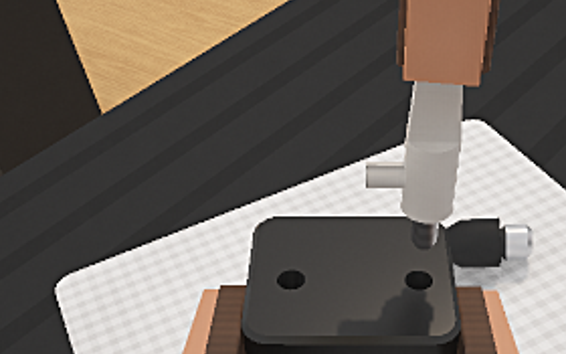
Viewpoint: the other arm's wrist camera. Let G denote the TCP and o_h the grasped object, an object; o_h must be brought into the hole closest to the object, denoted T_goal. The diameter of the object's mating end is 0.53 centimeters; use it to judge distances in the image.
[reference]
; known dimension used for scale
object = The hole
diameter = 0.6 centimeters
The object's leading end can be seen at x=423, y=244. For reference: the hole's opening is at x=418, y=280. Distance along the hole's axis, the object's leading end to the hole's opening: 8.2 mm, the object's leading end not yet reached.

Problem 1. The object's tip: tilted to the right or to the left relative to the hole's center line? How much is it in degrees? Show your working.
Tip at x=423, y=244
30 mm back along its center line: x=435, y=116
If it were straight, that would be at x=435, y=115
The difference has a component of 0.1 px to the left
At about 5.64 px/mm, that's 0.1 / 5.64 = 0.0 mm
Its rear end leans asin(0.0 / 30) = 0° that way
Answer: 0°
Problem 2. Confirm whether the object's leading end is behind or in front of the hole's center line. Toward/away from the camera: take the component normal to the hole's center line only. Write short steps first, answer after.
Tip at x=423, y=244, hole at x=418, y=280
Gap along the axis ≈ 8.2 mm
Pushed straight in, it lands at x=420, y=273
Its miss has a component of 6.8 px away from the viewer
Scale that way ≈ 3.21 px/mm
Offset = 6.8 / 3.21 = 2.1 mm
Answer: Behind
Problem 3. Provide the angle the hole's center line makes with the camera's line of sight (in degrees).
47°
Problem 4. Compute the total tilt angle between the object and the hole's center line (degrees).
0°
